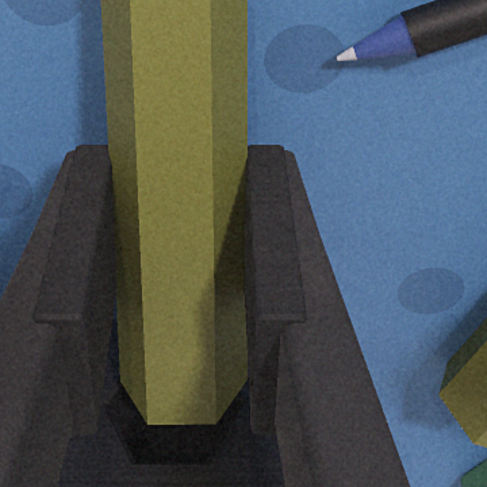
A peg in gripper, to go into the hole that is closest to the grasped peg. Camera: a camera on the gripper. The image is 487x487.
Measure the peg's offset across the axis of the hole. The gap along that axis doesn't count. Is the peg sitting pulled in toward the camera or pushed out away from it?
Pushed out away from the camera, 0.8 mm.
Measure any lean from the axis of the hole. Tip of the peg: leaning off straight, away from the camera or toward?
Toward
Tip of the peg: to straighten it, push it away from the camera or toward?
Away
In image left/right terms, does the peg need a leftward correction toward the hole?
Yes
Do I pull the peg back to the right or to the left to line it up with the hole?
left
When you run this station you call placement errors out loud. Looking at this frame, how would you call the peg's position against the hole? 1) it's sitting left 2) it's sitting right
2
